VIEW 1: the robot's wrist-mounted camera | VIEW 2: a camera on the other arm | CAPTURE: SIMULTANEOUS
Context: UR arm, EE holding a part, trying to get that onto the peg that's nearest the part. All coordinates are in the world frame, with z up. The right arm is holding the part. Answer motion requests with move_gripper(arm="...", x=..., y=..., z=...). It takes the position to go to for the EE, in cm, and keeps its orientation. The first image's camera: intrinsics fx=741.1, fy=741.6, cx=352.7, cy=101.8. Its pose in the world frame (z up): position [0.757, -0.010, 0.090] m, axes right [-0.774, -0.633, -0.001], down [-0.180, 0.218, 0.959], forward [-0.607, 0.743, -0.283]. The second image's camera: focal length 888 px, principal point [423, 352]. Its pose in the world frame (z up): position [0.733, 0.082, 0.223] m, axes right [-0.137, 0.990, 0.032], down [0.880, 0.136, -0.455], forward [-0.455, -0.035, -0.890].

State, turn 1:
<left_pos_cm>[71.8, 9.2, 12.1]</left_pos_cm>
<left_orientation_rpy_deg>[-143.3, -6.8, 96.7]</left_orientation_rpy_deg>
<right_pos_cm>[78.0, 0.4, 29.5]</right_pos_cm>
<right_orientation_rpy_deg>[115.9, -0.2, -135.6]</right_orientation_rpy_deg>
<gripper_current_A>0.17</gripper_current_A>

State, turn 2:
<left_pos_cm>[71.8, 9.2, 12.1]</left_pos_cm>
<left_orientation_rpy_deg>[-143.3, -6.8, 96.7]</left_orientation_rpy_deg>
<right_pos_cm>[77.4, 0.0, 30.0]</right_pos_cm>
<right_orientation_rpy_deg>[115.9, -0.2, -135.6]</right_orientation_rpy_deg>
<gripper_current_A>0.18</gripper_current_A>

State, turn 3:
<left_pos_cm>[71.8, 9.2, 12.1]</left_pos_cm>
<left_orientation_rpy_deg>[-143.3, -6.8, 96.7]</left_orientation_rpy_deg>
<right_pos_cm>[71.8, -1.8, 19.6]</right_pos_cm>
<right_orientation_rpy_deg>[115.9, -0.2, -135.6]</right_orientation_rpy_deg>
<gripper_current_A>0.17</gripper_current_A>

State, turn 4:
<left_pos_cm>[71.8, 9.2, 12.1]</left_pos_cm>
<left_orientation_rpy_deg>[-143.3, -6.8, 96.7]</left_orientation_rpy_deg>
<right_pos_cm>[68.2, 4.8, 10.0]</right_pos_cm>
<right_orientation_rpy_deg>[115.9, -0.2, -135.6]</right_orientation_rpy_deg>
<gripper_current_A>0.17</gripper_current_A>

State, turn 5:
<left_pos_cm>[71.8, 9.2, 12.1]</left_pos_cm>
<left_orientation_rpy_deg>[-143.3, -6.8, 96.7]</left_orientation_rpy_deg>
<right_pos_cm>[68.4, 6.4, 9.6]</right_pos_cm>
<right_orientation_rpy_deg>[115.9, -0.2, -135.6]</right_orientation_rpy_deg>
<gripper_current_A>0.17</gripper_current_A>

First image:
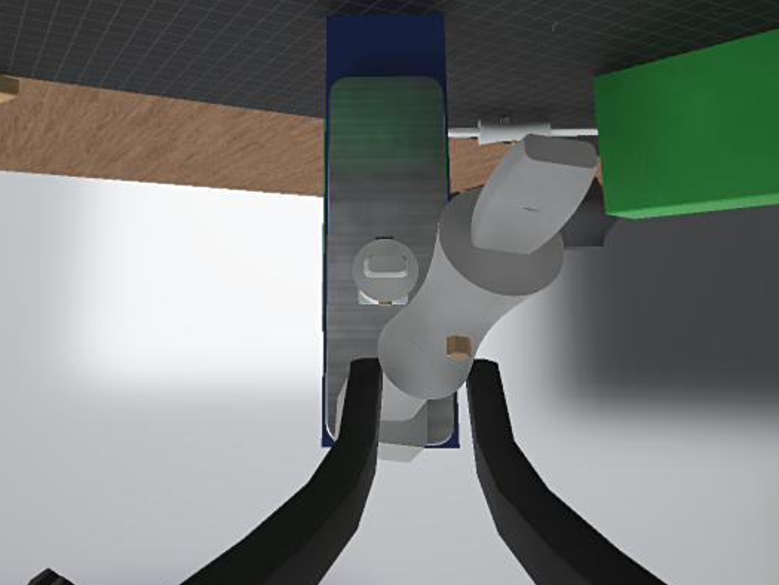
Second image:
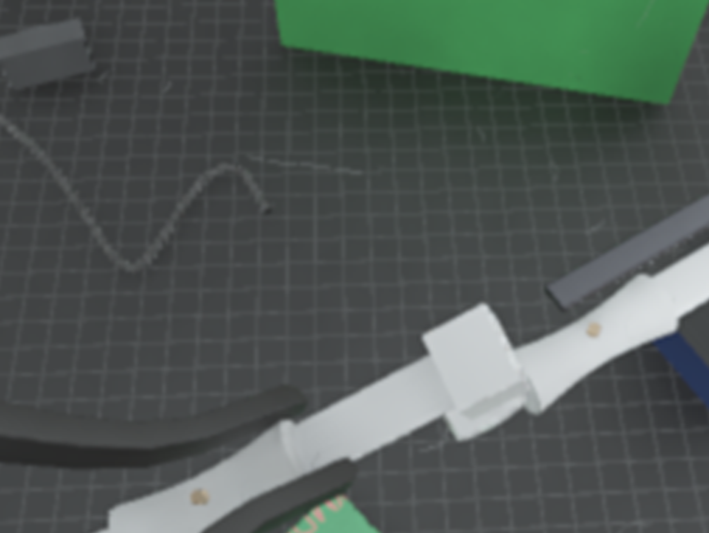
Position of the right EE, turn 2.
[77.4, 0.0, 30.0]
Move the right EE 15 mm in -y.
move_gripper(arm="right", x=68.4, y=4.9, z=9.6)
